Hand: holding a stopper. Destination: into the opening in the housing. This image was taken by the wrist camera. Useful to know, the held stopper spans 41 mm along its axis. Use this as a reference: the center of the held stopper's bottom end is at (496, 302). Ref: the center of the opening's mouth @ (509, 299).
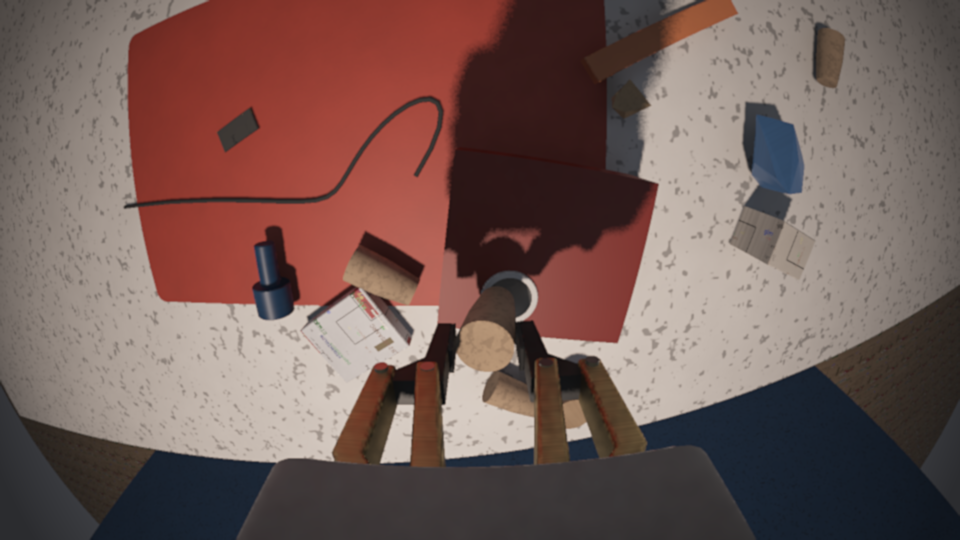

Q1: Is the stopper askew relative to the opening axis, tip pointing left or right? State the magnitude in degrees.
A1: 9 deg right
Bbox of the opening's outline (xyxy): [486, 277, 532, 319]
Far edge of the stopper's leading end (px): (498, 318)
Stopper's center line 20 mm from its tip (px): (491, 322)
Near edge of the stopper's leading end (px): (494, 286)
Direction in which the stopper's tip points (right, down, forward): [0.16, -0.34, 0.93]
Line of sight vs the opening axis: 25 deg
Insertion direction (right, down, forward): [0.00, -0.34, 0.94]
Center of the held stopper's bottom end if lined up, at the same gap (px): (509, 301)
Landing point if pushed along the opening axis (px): (496, 299)
